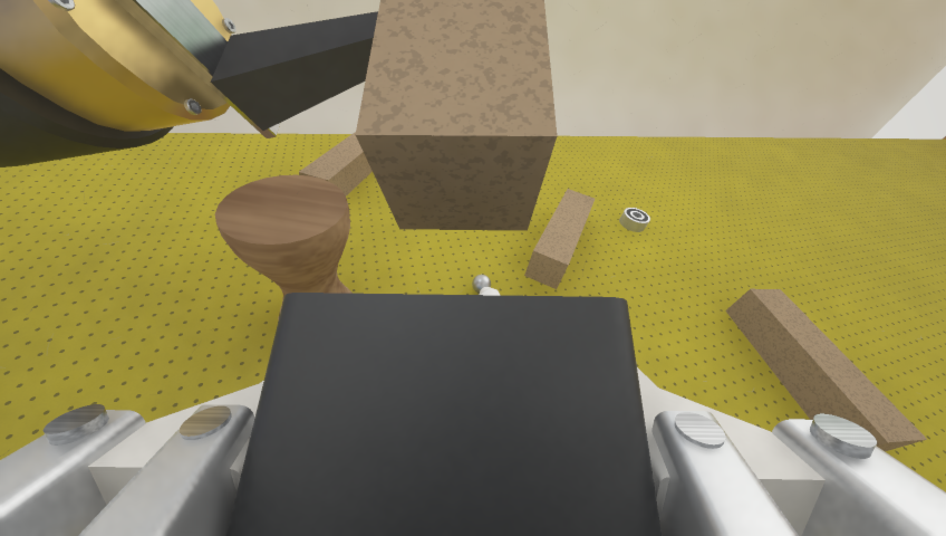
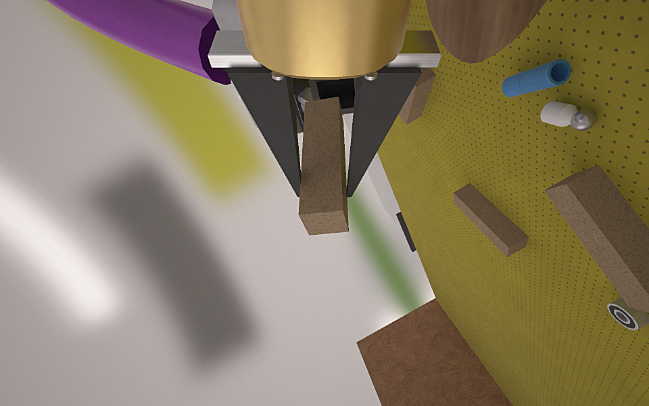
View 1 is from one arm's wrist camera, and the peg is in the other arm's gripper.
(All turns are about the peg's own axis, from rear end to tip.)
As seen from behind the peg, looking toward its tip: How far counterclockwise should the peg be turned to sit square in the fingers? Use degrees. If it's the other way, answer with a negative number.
-11.3

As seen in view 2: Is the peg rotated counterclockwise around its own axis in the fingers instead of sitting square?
Yes
